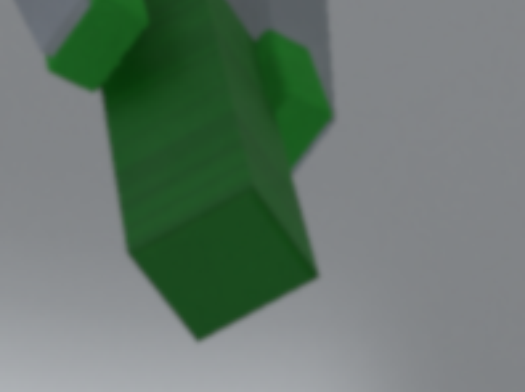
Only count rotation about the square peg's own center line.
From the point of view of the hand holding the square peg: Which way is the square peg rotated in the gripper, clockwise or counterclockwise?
counterclockwise
